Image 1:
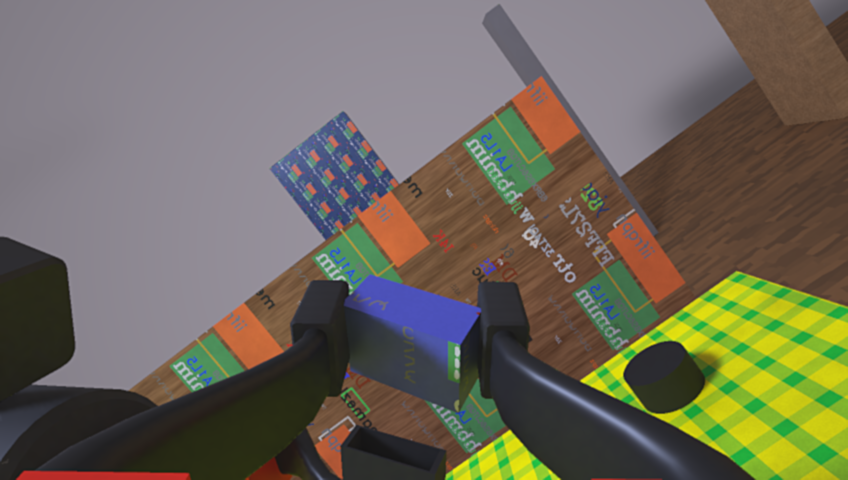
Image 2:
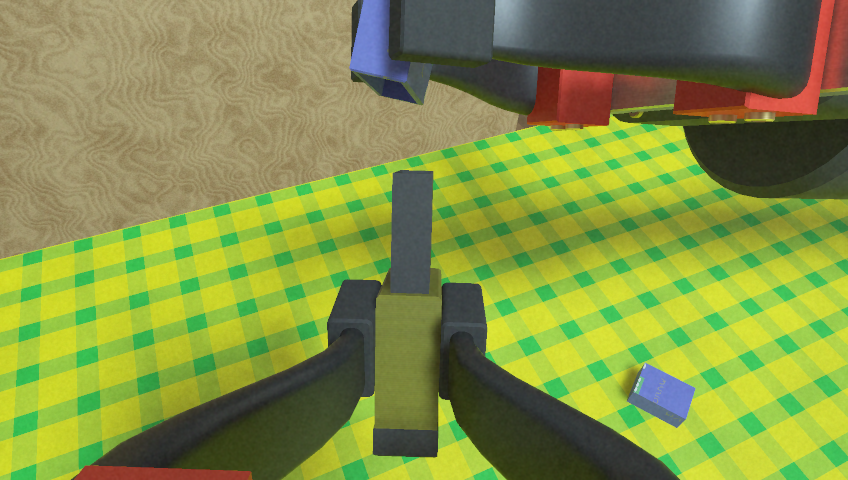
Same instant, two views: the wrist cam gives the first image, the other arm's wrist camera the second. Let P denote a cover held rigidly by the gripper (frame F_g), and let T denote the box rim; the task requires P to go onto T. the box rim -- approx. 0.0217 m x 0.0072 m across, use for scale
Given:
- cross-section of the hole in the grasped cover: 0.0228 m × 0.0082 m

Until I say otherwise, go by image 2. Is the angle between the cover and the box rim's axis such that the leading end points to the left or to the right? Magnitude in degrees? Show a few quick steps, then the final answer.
Leading end at (390, 89)
10 mm back along its center line: (401, 39)
If it were straight, that would be at (391, 37)
The difference has a component of 10.4 px to the right
At about 5.08 px/mm, that's 10.4 / 5.08 = 2.0 mm
Its rear end leans asin(2.0 / 10) = 12° that way, so its leading end points to the left
Final answer: left, 12 degrees
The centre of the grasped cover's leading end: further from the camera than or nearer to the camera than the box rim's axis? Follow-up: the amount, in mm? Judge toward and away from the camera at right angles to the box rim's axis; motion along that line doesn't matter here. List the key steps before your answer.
Image 2: leading end at (390, 89), box rim at (415, 171)
Image 1: leading end at (414, 374), box rim at (393, 448)
Let g be the gap along the axis, d the offset away from image 2's camera, and s the offset to the right in image 2
s ≈ -5.3 mm
In image 2 it looks 16.1 mm out along the axis: 1.0 g + 0.03 d = 16.1
In image 1 it looks 4.7 mm across the axis (right is positive): 0.93 d - 0.36 s = 4.7
Solving: g = 16.0 mm, d = 3.0 mm
Final answer: further, 3.0 mm
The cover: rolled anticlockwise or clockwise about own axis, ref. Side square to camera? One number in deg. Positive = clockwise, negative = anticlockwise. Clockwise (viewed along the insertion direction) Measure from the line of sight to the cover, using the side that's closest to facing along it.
+13
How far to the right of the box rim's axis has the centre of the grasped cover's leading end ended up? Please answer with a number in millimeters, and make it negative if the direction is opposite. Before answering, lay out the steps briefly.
Leading end at (390, 89), box rim at (415, 171)
Gap along the axis ≈ 16.0 mm
Pushed straight on, it lands at (388, 170)
Its miss has a component of 26.2 px to the left
Scale that way ≈ 4.95 px/mm
Offset = 26.2 / 4.95 = 5.3 mm
Final answer: -5.3
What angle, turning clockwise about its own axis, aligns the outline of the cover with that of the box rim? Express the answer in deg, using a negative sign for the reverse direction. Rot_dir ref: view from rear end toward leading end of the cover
-6
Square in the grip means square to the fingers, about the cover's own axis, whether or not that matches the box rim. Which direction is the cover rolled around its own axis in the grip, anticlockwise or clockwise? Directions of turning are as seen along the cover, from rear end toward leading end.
clockwise
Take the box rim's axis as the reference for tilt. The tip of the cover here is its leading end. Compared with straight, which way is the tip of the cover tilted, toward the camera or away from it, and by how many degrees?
Toward the camera, 2°
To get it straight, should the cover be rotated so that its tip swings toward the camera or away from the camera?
Away from the camera
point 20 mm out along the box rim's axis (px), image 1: (391, 370)
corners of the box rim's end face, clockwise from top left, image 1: (356, 424), (446, 450), (434, 474), (340, 445)
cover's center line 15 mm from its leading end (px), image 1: (411, 321)
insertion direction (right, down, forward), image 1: [-0.01, 0.92, 0.39]
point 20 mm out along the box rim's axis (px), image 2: (417, 67)
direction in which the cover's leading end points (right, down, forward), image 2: [-0.23, 0.97, 0.12]
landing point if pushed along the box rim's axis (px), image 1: (414, 434)
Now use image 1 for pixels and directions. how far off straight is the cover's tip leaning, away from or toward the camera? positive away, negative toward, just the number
+12°
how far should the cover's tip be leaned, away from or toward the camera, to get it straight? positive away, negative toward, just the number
-12°
